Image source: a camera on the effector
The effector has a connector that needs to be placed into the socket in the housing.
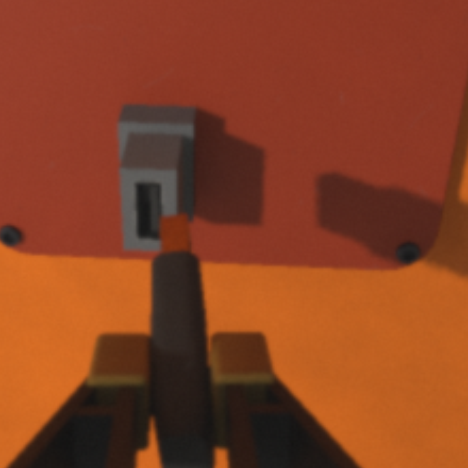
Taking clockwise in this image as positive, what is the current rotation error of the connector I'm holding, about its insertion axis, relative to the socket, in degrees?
-6°
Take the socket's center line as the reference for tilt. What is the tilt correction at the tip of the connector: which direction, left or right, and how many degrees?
Right, 6°
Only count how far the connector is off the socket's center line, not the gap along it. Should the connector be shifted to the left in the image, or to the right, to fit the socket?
It should be shifted to the left.
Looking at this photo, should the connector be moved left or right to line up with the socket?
It should be moved left.
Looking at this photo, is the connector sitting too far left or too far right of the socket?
It's sitting too far right.
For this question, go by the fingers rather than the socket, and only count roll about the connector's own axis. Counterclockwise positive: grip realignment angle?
-5°
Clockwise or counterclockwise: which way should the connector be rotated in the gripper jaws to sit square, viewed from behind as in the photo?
Clockwise
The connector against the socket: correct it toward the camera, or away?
away
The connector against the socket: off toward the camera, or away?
toward the camera
